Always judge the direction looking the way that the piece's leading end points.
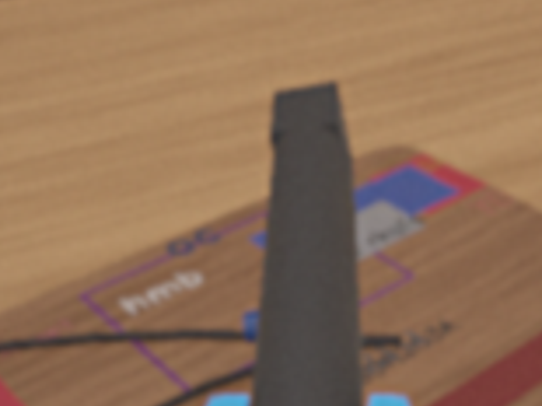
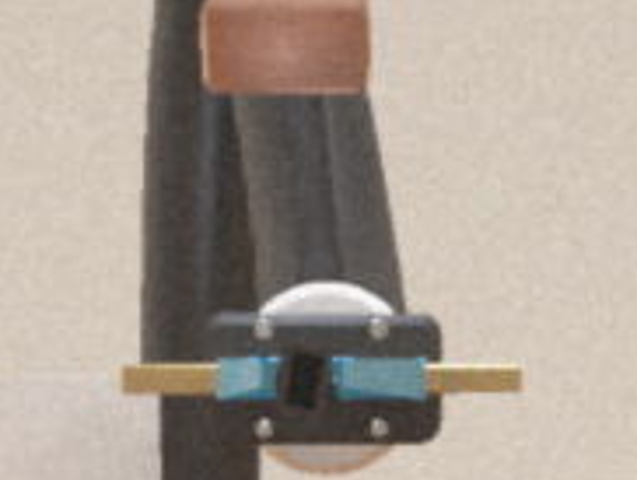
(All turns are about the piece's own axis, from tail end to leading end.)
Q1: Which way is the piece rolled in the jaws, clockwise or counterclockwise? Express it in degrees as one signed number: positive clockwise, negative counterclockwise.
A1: -9.1
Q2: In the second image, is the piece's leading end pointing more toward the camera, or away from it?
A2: Toward
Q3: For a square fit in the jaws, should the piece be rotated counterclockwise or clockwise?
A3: Clockwise
